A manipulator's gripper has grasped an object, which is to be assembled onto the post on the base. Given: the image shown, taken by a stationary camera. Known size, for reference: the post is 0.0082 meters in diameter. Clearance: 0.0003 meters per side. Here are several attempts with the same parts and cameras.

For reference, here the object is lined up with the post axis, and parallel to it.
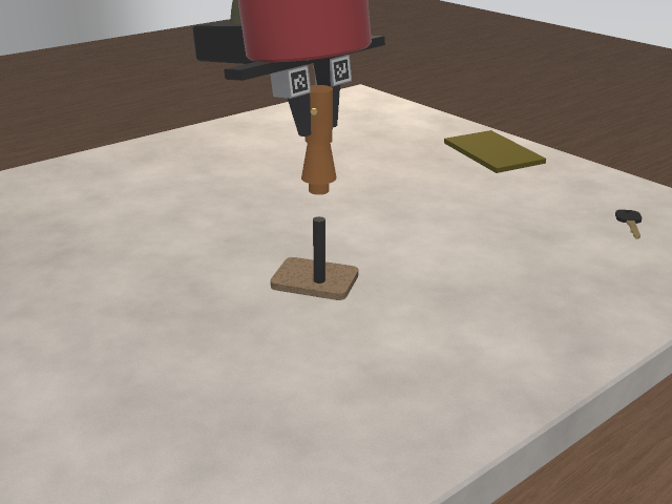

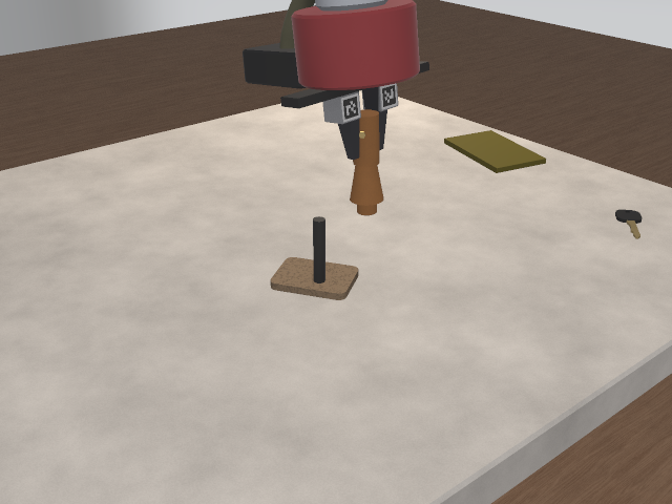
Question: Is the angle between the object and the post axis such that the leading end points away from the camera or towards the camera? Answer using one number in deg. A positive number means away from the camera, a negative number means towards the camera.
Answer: -2.4

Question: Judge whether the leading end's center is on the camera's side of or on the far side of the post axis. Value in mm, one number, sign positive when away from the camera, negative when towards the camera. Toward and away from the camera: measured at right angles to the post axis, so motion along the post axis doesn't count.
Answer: 10.4
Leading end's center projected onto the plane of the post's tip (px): (366, 213)

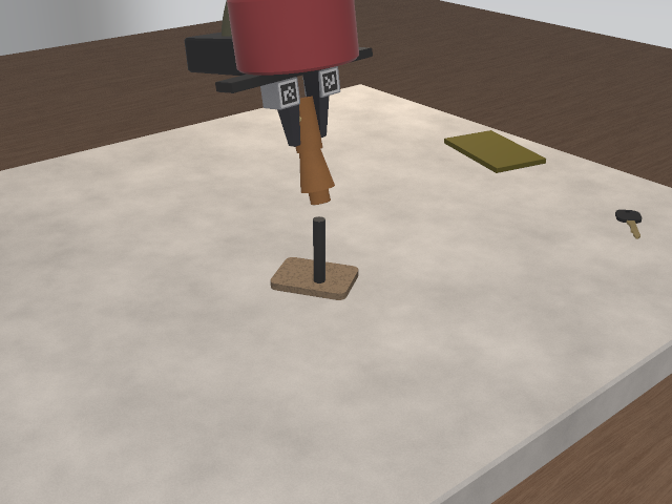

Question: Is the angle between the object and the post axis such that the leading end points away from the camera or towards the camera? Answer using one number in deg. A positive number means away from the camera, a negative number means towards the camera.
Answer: -14.5

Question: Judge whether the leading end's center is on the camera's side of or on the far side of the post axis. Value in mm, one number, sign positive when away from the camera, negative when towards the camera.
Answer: -1.2
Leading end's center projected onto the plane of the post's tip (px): (320, 219)

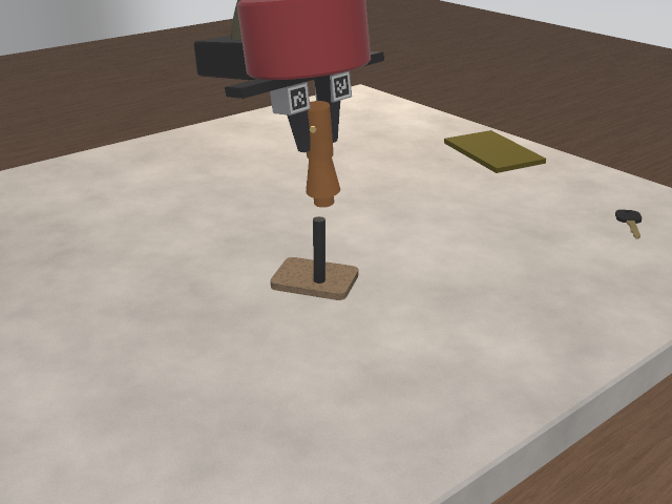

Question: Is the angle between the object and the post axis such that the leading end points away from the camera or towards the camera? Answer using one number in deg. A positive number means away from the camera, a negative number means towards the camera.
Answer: 4.1

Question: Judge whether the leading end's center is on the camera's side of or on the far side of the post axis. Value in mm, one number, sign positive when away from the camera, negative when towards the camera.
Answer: 3.9
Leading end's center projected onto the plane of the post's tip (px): (324, 216)

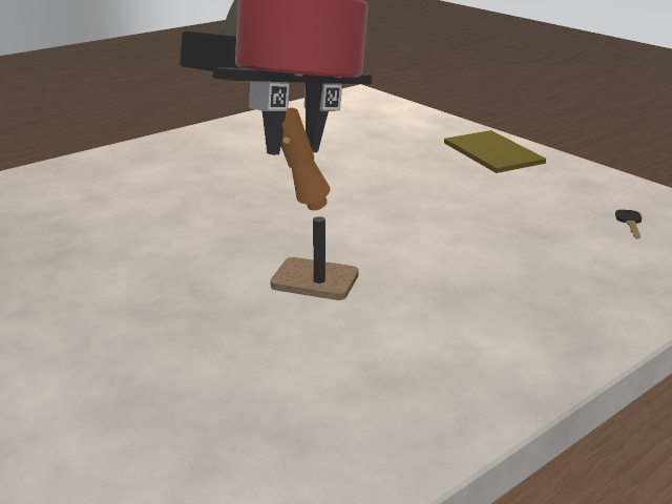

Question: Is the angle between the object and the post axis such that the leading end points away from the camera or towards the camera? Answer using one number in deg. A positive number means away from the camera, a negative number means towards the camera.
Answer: 10.5

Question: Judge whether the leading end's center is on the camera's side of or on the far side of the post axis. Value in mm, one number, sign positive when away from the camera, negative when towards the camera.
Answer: -4.0
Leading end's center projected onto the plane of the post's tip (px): (317, 221)

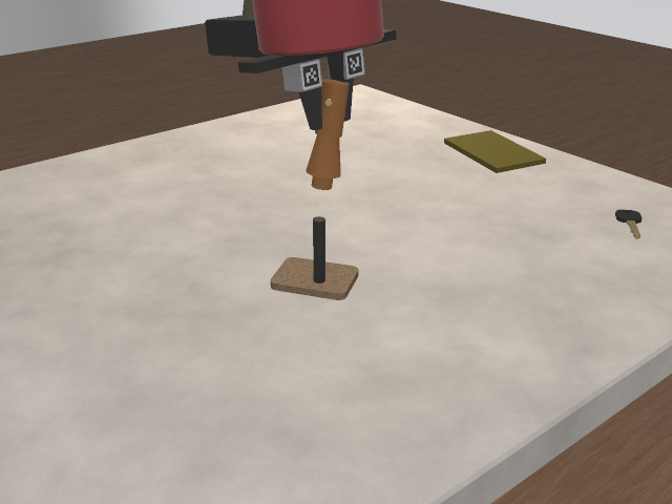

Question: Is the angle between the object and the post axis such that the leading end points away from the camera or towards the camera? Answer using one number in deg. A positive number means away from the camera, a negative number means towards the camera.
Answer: -7.0

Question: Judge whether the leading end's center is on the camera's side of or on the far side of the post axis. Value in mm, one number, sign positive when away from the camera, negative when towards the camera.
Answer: -1.4
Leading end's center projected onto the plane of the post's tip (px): (321, 220)
